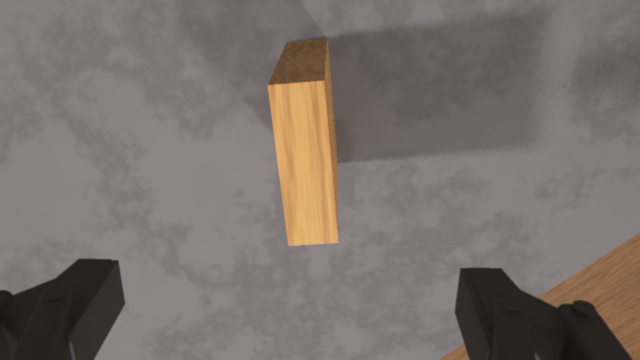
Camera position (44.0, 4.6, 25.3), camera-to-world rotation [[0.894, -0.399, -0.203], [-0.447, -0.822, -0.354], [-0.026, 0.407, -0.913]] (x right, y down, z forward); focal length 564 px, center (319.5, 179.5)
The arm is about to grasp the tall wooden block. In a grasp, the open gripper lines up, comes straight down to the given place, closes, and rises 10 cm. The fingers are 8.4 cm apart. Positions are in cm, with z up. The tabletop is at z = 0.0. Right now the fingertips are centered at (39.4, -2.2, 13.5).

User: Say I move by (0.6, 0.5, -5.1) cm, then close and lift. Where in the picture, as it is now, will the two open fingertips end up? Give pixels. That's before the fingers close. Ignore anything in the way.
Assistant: (182, 174) and (437, 179)

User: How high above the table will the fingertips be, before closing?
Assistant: 8.4 cm

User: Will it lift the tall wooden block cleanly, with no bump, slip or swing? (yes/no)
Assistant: no

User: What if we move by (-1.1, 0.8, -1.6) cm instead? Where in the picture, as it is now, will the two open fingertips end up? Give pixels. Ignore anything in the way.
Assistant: (93, 239) and (397, 246)

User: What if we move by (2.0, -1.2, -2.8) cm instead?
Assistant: (235, 233) and (518, 239)

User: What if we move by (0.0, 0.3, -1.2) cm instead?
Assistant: (131, 247) and (444, 254)
